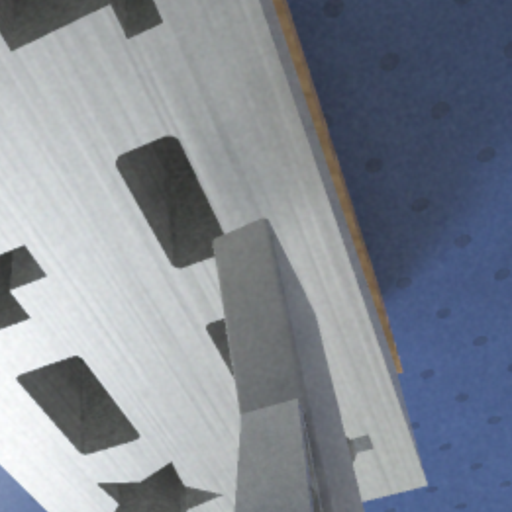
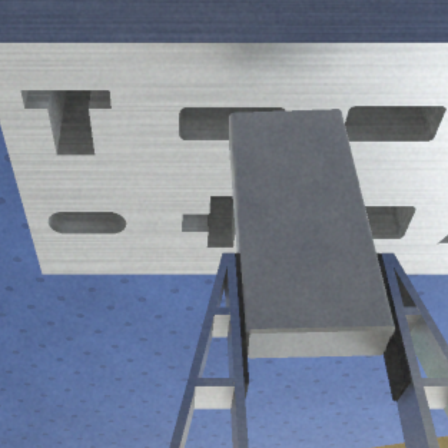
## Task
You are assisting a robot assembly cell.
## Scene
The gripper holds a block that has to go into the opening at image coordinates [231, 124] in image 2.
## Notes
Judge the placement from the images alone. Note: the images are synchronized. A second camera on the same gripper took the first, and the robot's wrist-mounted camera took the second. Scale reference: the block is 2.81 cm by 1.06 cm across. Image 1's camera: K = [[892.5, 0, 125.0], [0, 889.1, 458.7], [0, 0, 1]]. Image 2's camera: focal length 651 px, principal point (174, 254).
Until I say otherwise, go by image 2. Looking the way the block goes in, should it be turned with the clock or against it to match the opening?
With it
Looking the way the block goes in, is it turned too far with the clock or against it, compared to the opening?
Against it
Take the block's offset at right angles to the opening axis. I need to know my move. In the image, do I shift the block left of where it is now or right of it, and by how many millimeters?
Left of it, 14 mm
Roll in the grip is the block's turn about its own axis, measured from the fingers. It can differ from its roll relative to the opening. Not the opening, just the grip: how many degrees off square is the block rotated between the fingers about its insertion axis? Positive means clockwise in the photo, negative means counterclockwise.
-3°
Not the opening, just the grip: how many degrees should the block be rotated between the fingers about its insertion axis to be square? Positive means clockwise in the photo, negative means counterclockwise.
3°
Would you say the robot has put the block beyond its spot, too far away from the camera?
No
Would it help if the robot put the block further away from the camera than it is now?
Yes
